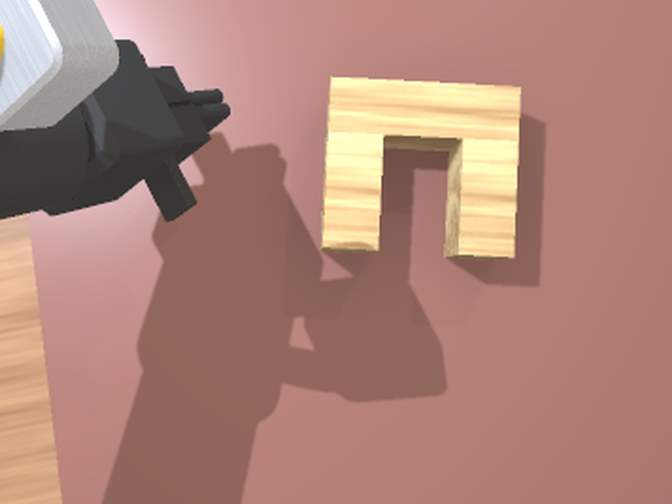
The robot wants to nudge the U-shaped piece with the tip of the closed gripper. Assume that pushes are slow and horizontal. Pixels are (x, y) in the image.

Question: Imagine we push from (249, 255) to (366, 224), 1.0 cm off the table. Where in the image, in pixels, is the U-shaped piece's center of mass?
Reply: (417, 161)

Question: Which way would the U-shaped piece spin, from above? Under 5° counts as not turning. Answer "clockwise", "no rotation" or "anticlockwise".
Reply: anticlockwise
